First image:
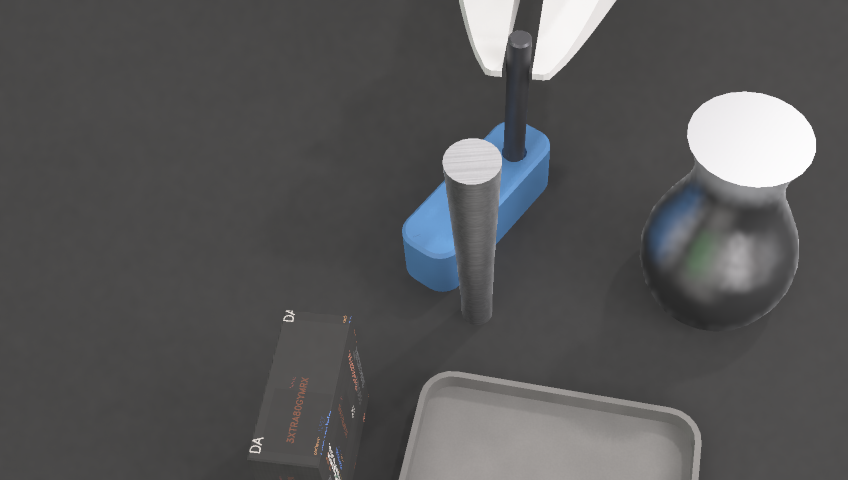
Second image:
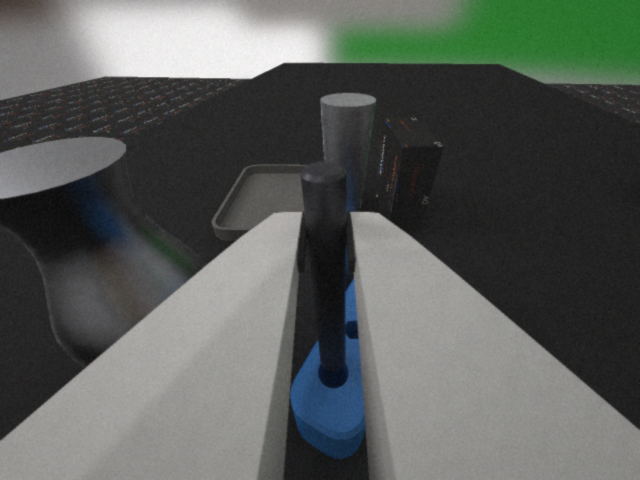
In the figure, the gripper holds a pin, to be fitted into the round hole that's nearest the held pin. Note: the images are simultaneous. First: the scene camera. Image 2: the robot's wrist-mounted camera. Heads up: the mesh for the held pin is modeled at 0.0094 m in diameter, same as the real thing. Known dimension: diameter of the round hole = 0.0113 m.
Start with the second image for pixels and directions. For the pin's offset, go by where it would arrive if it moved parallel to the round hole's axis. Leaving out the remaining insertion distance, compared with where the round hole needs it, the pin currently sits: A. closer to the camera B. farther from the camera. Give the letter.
B
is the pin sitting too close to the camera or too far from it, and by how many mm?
too far from the camera, 3 mm
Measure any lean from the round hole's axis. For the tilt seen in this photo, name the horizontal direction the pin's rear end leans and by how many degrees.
Left, 2°
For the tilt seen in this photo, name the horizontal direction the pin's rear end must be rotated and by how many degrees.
Right, 2°
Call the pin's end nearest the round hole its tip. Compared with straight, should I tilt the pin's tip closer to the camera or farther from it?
Farther from the camera.
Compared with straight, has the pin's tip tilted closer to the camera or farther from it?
Closer to the camera.
